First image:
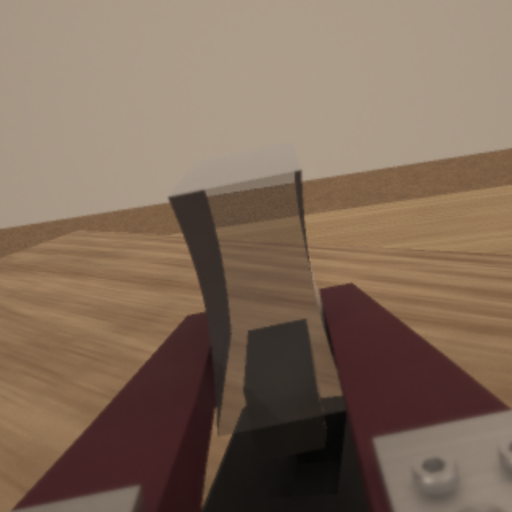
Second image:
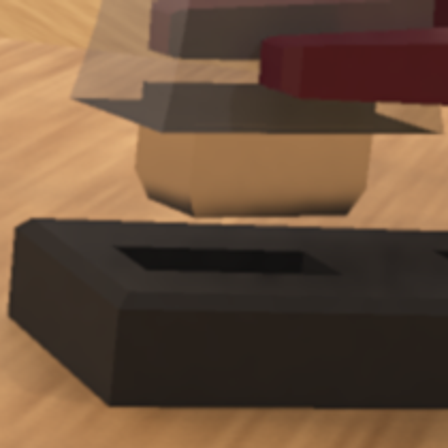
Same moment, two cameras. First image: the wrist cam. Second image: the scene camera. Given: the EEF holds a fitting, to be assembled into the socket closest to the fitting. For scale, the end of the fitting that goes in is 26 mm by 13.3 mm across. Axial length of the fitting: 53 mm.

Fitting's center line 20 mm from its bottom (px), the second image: [265, 47]
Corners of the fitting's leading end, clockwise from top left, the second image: [147, 198], [297, 197], [346, 216], [194, 218]
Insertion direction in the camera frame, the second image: [-0.10, 0.95, 0.29]
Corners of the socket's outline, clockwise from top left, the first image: [287, 415], [347, 409], [337, 494], [265, 498]
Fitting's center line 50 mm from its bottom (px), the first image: [243, 179]
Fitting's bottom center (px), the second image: [247, 207]
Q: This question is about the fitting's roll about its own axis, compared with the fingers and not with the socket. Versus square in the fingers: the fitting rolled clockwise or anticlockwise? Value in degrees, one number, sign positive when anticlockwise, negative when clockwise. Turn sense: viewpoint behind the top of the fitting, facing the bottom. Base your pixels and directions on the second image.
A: 0
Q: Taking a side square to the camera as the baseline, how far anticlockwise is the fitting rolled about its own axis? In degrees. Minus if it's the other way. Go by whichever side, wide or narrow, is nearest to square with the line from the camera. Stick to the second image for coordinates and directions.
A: +33
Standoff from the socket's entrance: 7.3 mm
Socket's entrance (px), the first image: [310, 450]
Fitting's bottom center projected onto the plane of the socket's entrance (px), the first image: [299, 454]
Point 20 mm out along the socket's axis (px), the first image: [290, 355]
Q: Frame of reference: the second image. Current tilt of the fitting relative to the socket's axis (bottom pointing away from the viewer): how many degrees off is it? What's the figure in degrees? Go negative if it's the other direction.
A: 0
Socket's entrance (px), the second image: [227, 260]
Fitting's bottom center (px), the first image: [292, 419]
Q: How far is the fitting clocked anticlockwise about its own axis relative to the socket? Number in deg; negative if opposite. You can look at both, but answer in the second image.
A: +11
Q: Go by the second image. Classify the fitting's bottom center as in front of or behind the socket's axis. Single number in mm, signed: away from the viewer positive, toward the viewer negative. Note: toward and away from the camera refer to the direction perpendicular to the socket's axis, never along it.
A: -1.6
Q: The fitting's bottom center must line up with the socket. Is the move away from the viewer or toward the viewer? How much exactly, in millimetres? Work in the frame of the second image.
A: Away, 1.6 mm
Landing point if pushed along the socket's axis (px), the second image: [241, 264]
